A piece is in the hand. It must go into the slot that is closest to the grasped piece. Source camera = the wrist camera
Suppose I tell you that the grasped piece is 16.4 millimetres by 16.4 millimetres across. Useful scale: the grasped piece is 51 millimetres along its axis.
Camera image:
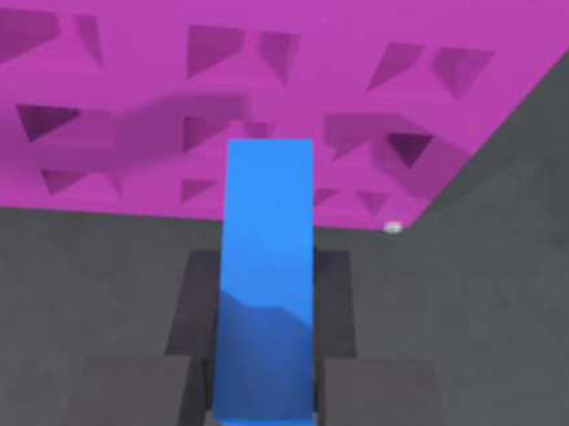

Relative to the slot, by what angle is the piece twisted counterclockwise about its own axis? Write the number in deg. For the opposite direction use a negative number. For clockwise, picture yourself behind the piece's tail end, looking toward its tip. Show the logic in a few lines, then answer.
Across its tip, its midline runs from [232, 155] to [312, 155]
Matched to the slot, that would run from [232, 152] to [312, 158]
So it's rolled about 10° counterclockwise
Answer: 10
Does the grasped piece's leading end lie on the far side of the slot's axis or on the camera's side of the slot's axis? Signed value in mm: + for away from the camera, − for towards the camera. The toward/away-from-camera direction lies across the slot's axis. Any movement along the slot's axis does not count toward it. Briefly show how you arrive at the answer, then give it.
Tip at [272, 155], slot at [240, 58]
Gap along the axis ≈ 16.6 mm
Pushed straight in, it lands at [274, 85]
Its miss has a component of 25.4 px away from the camera
Scale that way ≈ 2.42 px/mm
Offset = 25.4 / 2.42 = 10.5 mm
Answer: 10.5
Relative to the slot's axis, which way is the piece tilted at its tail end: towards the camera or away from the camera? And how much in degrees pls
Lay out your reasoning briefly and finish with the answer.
If it were straight, the piece would be seen about 66° from end-on
It's seen about 66° from end-on
Its tail end leans 66 - 66 = 0°
Answer: 0°
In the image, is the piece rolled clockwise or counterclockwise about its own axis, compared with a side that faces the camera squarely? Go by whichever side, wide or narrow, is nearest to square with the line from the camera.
Counterclockwise
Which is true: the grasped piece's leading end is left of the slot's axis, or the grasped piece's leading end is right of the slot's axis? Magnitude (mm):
7.2 mm right
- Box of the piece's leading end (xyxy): [228, 138, 312, 171]
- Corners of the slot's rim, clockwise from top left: [188, 24], [302, 34], [286, 88], [186, 80]
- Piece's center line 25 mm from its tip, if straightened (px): [269, 276]
